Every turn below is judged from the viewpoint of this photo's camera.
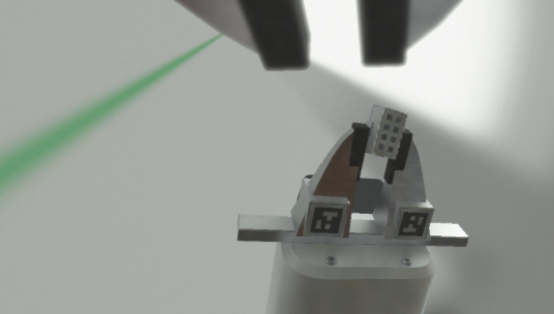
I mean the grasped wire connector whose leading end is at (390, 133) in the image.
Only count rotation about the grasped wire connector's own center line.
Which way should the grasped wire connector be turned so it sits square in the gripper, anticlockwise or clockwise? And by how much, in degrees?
9 degrees anticlockwise
